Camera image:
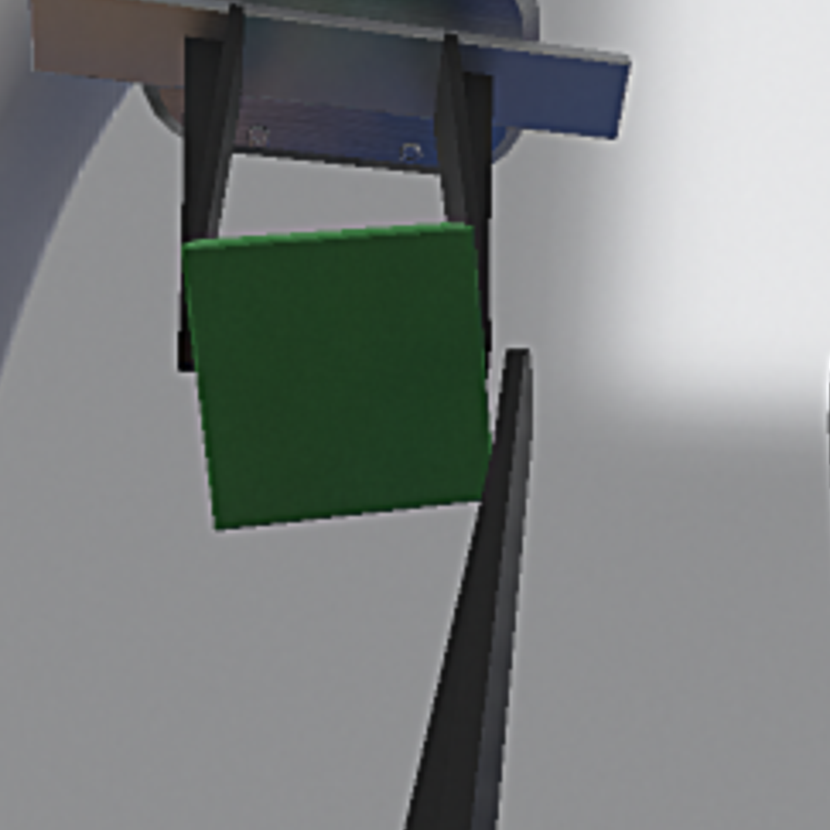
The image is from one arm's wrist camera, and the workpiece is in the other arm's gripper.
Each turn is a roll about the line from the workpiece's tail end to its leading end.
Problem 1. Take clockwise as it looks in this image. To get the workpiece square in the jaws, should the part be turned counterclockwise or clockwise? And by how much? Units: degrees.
Clockwise, 10°

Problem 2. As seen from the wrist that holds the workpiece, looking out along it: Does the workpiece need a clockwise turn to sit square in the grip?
No

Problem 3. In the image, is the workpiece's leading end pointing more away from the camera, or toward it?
Toward
